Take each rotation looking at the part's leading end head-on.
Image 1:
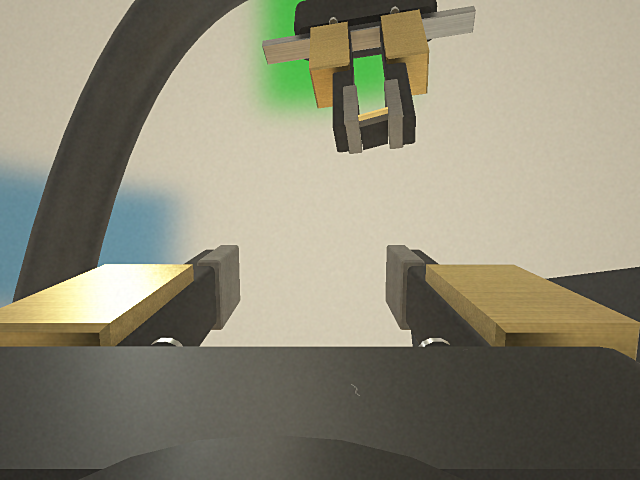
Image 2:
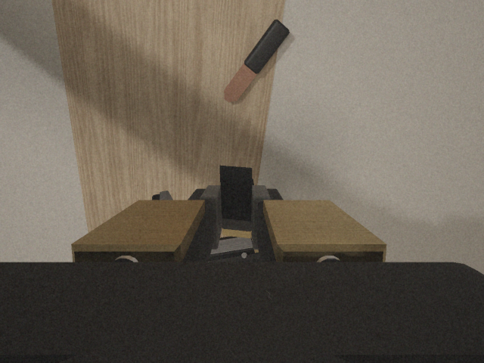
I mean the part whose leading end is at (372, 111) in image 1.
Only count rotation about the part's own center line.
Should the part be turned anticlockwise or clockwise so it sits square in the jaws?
Clockwise
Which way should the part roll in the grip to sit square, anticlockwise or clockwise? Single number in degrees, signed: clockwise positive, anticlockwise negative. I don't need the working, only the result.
9
